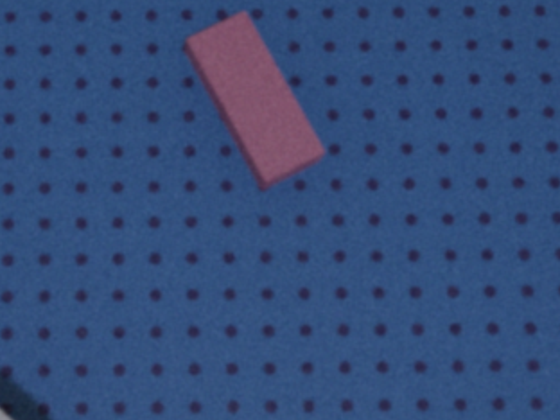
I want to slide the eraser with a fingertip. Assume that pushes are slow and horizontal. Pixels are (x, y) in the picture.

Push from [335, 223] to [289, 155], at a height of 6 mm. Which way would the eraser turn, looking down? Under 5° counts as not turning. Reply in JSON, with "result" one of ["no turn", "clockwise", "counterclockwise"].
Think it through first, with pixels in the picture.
In the picture, it goes mostly up.
The center of mass is at [253, 100].
The push's line passes through the center of mass.
Pushing up, through the center of mass, slides it with almost no turn.
Answer: {"result": "no turn"}
